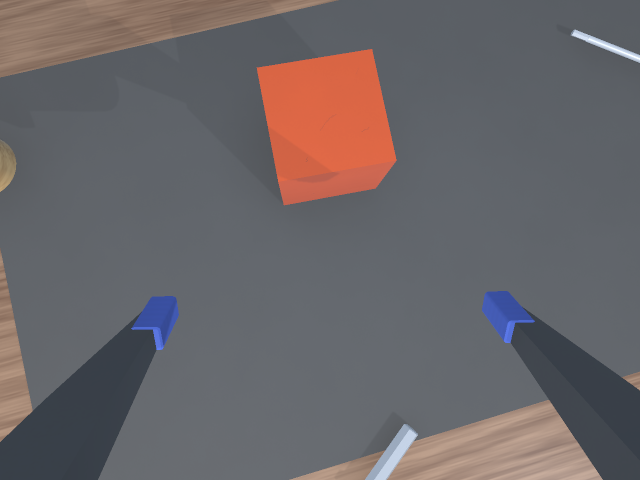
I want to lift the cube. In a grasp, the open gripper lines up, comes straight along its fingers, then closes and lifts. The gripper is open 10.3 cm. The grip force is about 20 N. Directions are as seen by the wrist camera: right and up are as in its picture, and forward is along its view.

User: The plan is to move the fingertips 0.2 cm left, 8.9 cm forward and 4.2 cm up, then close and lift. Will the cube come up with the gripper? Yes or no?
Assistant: No

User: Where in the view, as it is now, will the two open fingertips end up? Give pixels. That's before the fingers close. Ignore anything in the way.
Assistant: (231, 203) and (416, 202)

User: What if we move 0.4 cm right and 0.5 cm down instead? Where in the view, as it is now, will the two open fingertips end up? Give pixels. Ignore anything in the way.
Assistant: (190, 321) and (494, 315)

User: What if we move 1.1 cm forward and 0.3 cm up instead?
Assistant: (188, 292) and (471, 288)

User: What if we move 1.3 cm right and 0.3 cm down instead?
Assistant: (216, 314) and (520, 309)

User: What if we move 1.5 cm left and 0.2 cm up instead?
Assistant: (132, 301) and (438, 296)

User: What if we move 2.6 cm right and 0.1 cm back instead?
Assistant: (256, 306) and (560, 301)

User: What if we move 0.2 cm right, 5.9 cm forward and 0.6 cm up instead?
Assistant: (226, 274) and (439, 271)

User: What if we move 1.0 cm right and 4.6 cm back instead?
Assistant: (149, 339) and (603, 331)

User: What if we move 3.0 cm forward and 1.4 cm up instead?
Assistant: (204, 259) and (453, 256)
